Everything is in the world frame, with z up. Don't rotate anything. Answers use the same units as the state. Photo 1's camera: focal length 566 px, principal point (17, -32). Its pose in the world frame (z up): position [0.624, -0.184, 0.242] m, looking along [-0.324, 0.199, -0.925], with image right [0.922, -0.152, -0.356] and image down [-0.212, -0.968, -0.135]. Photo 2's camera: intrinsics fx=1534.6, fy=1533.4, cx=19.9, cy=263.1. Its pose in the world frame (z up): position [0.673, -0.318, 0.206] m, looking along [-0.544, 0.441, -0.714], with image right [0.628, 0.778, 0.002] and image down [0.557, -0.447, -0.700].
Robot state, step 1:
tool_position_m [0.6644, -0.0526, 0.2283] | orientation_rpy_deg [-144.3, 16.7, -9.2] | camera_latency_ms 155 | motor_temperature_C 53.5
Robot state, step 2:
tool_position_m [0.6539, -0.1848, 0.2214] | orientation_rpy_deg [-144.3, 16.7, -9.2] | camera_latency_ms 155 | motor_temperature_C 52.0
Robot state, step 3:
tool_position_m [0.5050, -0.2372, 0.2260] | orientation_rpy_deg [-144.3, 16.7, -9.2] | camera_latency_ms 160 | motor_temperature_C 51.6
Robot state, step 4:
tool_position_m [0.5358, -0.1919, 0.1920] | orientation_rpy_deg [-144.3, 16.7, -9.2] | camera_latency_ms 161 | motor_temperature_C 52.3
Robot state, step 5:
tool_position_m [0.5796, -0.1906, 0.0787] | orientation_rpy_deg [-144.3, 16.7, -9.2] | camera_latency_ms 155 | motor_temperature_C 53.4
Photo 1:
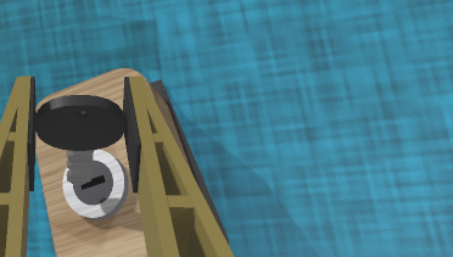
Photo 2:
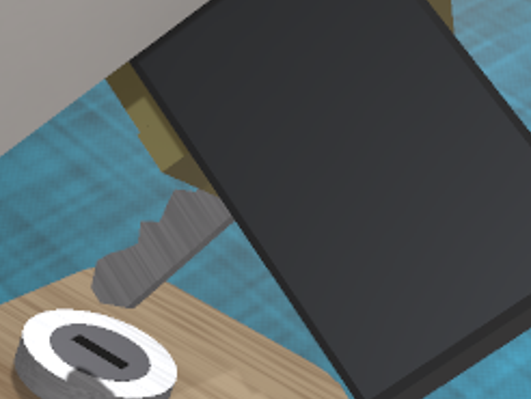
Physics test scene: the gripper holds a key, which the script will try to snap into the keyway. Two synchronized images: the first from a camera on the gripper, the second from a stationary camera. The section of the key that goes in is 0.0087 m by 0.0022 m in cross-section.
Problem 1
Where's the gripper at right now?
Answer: [0.5796, -0.1906, 0.0787]
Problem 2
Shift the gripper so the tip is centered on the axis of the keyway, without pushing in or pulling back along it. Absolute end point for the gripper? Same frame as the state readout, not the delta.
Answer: [0.5818, -0.1895, 0.0784]
